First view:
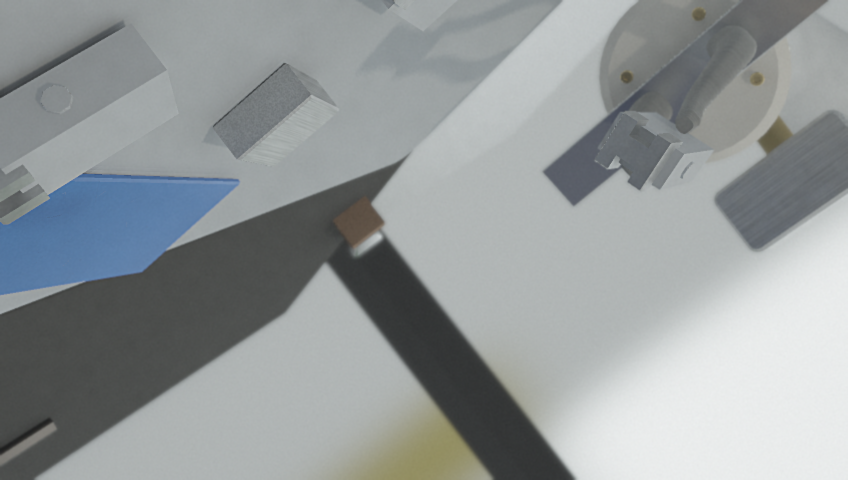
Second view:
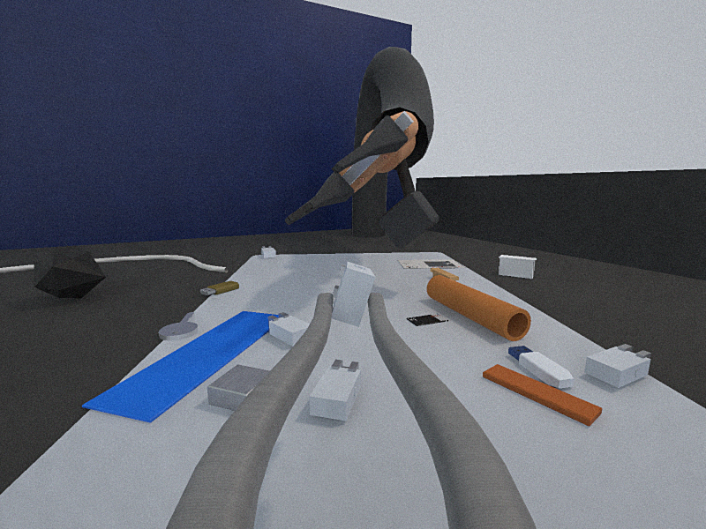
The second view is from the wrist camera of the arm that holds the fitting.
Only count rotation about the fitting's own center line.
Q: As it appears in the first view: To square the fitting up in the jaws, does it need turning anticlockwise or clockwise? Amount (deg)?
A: 18° clockwise
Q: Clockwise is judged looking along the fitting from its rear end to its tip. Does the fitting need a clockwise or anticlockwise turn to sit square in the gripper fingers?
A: Anticlockwise
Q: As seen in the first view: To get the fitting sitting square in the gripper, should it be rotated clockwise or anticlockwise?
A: Clockwise
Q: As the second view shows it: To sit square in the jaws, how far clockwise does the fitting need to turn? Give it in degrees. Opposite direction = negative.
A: -18
